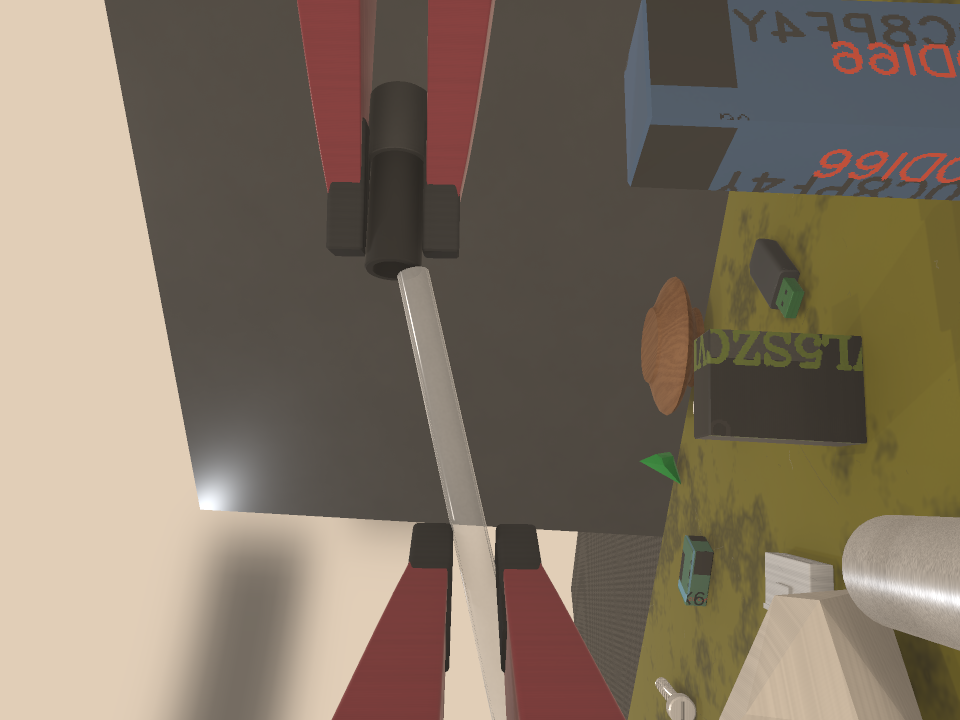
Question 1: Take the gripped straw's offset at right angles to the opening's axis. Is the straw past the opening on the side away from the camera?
No

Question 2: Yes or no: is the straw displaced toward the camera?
Yes

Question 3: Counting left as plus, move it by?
5 mm

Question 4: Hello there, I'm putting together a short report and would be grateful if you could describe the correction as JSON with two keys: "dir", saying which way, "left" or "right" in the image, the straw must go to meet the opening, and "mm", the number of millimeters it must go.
{"dir": "left", "mm": 5}

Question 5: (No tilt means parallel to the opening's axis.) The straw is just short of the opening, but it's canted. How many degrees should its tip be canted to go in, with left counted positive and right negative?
-14°

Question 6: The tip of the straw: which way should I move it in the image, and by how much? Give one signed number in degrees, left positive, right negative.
-14°

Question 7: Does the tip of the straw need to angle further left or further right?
Further right
